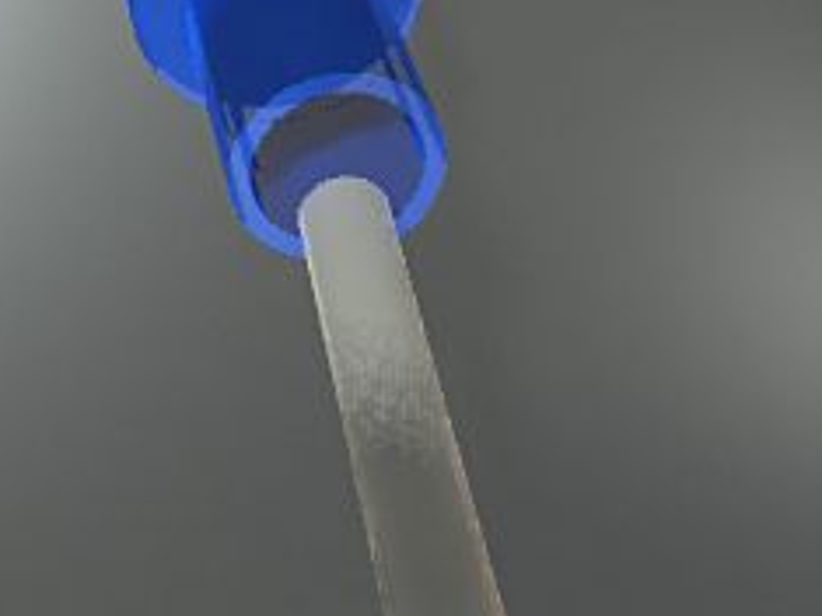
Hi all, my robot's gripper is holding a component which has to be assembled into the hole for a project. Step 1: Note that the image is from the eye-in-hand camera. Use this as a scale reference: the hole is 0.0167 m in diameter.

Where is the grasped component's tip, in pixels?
[344, 214]
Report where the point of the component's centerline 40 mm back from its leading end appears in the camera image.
[419, 515]
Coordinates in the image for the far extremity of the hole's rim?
[362, 236]
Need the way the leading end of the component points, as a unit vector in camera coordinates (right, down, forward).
[-0.23, -0.54, 0.81]
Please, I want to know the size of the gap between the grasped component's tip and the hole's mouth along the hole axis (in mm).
6.7 mm
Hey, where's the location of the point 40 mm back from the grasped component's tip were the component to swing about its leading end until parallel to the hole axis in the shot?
[442, 504]
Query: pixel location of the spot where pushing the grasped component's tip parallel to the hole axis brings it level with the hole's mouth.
[330, 175]
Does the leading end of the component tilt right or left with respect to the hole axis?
Right
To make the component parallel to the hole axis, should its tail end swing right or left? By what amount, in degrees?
Right, 2.7°
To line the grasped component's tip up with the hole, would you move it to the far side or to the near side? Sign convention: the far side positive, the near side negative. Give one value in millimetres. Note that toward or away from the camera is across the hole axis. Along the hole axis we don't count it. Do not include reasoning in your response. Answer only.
-0.4
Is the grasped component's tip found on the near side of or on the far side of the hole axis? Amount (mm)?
Far side, 0.4 mm
